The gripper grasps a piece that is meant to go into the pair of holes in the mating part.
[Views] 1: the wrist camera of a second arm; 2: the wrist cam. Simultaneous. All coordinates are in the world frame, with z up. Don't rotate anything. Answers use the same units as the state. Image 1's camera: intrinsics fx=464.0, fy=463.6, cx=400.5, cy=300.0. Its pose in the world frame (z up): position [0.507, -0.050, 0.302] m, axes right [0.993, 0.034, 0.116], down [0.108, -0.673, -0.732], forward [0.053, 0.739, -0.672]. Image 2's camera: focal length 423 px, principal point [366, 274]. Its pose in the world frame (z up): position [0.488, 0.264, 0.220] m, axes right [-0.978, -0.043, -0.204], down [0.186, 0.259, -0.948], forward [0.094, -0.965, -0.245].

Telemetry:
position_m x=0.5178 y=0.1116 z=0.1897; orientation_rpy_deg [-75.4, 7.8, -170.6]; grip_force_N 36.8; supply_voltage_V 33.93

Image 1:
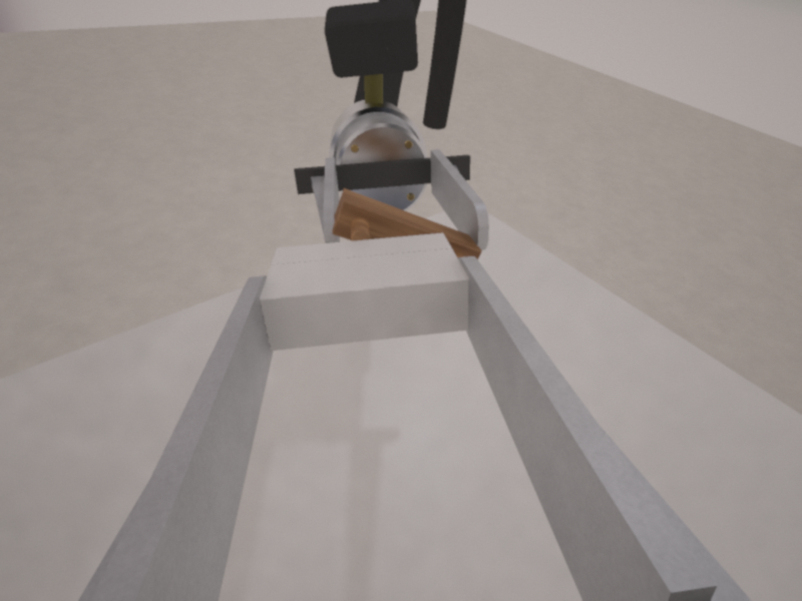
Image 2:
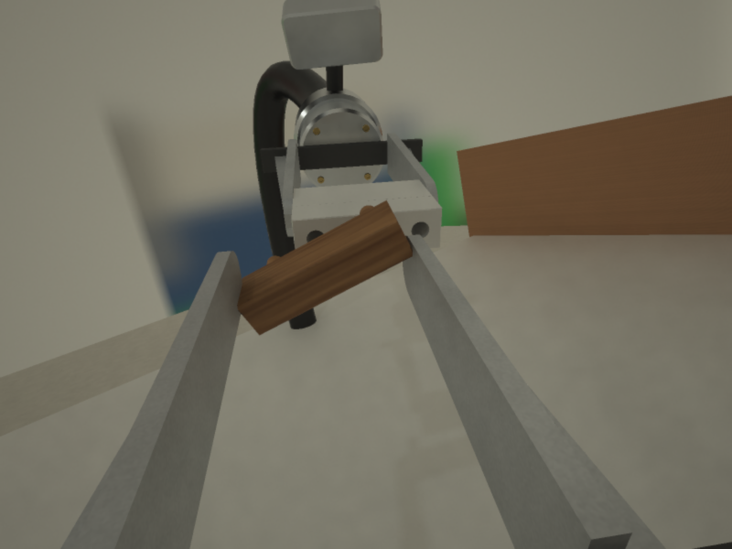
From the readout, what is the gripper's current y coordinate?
0.1116 m
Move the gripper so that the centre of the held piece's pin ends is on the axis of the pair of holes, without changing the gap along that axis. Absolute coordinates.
x=0.4986 y=0.1086 z=0.1869
